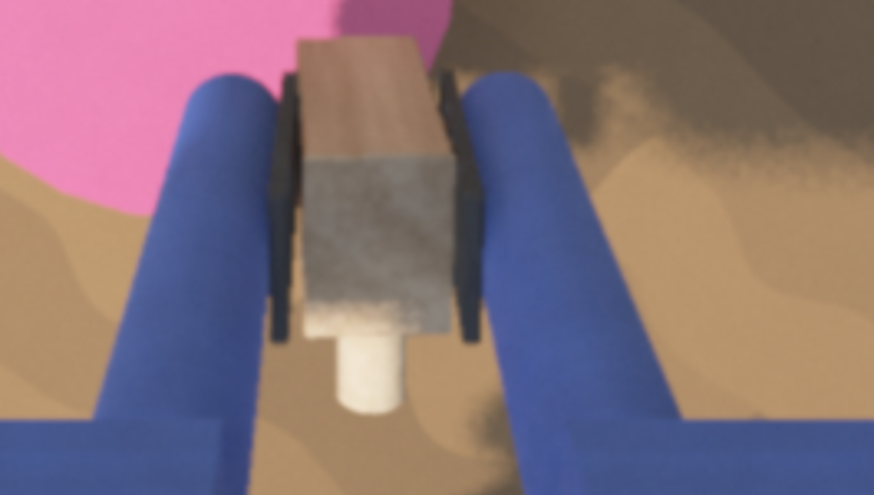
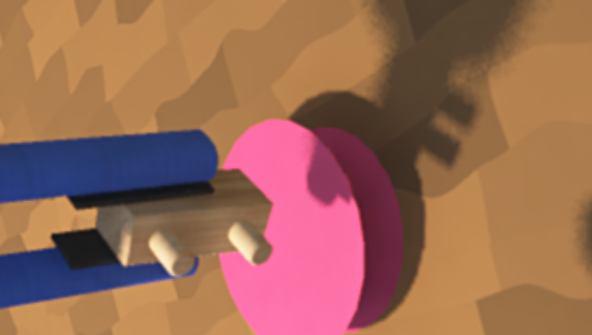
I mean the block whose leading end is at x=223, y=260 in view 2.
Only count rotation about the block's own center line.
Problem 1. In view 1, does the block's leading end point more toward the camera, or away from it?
away

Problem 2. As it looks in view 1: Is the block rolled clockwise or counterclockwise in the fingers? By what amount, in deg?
2° counterclockwise

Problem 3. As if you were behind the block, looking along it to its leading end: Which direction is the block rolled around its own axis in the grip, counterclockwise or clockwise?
counterclockwise
